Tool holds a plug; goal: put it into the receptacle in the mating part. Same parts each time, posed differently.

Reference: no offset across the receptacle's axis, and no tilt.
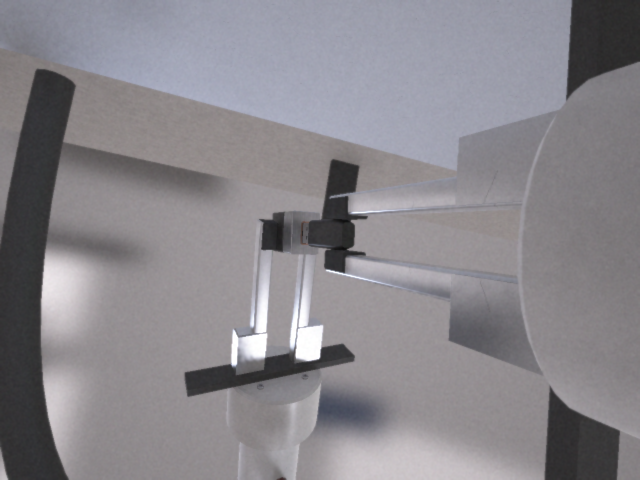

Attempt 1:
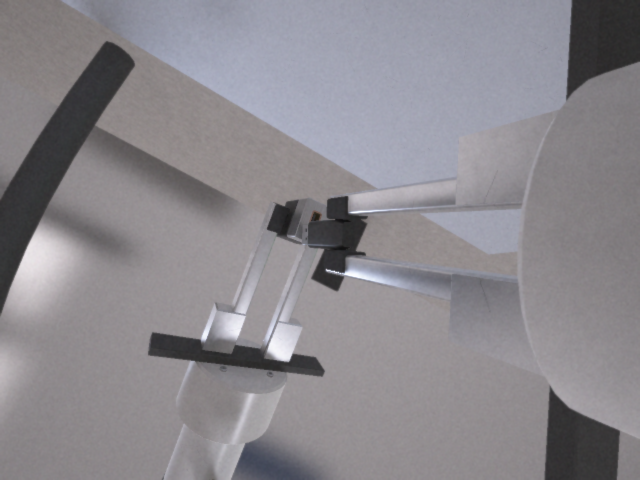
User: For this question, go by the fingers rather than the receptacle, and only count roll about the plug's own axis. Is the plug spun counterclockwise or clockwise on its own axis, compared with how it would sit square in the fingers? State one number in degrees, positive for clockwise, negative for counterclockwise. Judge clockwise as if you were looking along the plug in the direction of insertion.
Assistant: 0
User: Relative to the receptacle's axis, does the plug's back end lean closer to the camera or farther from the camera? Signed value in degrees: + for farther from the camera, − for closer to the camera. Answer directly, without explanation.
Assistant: 1
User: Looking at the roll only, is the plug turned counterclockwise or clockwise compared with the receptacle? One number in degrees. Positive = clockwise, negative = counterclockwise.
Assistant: -18
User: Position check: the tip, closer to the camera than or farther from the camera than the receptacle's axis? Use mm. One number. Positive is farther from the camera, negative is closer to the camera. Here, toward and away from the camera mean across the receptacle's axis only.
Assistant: -7.0
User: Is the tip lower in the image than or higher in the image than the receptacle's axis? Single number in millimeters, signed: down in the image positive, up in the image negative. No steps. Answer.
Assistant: 7.7
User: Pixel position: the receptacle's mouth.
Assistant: (314, 222)
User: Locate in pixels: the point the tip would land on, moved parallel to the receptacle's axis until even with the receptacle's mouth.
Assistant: (303, 234)

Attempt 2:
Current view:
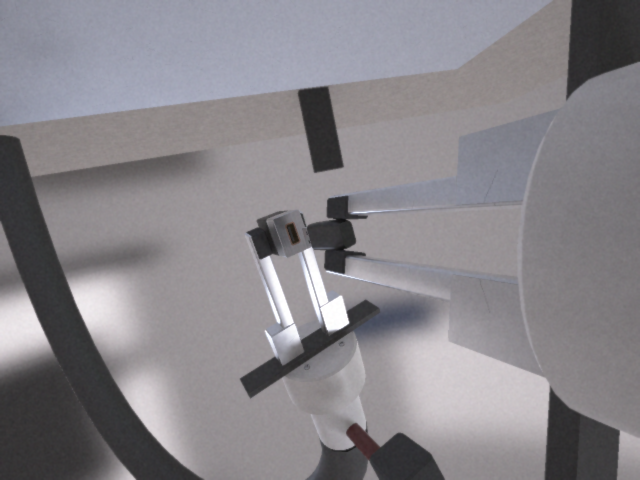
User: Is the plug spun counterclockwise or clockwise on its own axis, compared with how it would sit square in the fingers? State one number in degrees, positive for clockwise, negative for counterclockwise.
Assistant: -18
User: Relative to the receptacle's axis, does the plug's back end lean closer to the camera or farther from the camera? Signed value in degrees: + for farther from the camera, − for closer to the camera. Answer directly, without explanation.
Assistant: -1
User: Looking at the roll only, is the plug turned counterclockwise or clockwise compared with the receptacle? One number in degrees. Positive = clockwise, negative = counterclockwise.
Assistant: 5
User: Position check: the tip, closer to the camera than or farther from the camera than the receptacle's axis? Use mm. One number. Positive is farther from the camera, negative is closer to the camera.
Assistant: 5.5
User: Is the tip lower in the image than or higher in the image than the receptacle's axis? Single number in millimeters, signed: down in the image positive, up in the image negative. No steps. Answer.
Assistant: 1.3
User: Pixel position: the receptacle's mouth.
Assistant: (292, 233)
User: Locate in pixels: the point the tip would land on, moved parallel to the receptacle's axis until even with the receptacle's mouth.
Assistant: (300, 236)
